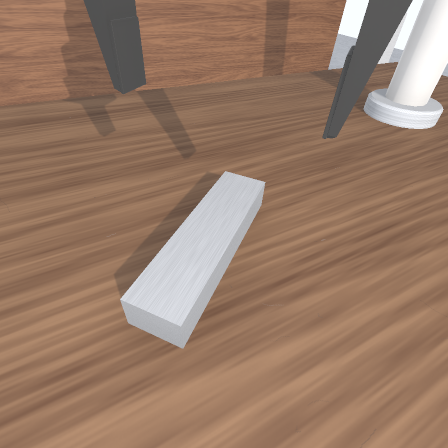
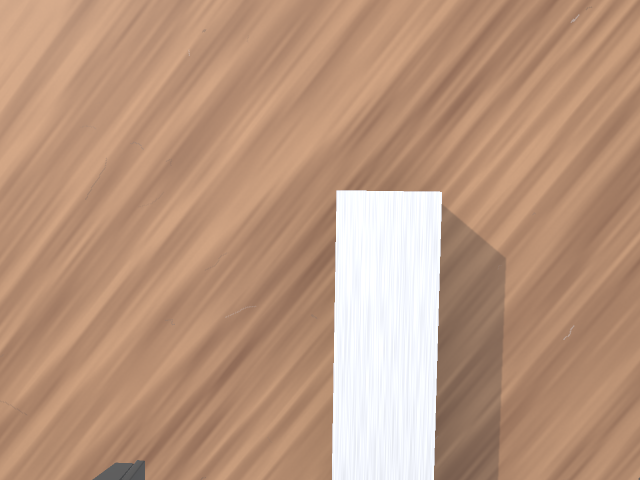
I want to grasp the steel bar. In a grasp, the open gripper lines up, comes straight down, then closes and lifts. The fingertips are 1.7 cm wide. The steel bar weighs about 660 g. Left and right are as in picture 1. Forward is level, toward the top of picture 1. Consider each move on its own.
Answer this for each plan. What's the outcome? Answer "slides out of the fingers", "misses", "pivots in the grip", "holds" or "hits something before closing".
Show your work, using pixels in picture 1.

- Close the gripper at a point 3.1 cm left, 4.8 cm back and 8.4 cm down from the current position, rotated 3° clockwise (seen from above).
Open fingertips: (82, 284) and (226, 360)
Their height above the table: 1.1 cm
Way in: clear.
The fingers overlap it by 1.1 cm from their tips.
Width at the pads: 3.1 cm
Once gripped, the pads press on it head-on.
Weight: about 660 g
Center of mass: (209, 240), 5.9 cm horizontally from the middle of where it's gripped
That's more twist than the pads can resist.
Answer: pivots in the grip

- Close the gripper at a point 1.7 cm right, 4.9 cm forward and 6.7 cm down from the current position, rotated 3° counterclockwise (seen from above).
Open fingertips: (186, 166) and (301, 195)
Their height above the table: 2.7 cm
Way in: clear.
Between the pads: nothing. They close 0.6 cm short of it.
Answer: misses

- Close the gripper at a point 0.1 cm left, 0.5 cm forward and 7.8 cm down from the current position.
Open fingertips: (154, 214) and (281, 258)
Their height above the table: 1.6 cm
Way in: clear.
The fingers overlap it by 0.5 cm from their tips.
Width at the pads: 3.1 cm
Once gripped, the pads press on it head-on.
Weight: about 660 g
Center of mass: (209, 240), 0.0 cm horizontally from the middle of where it's gripped
The pads can hold that.
Answer: holds

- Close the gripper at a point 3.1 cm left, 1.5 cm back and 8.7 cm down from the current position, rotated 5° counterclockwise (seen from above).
Open fingertips: (97, 249) and (230, 291)
Their height above the table: 0.7 cm
Way in: clear.
The fingers overlap it by 1.4 cm from their tips.
Width at the pads: 3.5 cm
Once gripped, the pads press on it about 10° from head-on.
Weight: about 660 g
Center of mass: (209, 240), 2.9 cm horizontally from the middle of where it's gripped
That's more twist than the pads can resist.
Answer: pivots in the grip

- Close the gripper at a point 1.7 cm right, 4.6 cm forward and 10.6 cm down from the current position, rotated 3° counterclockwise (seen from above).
Open fingertips: (188, 210) and (291, 240)
Their height above the table: -1.1 cm
Way in: a finger hits the table at (182, 205).
Answer: hits something before closing
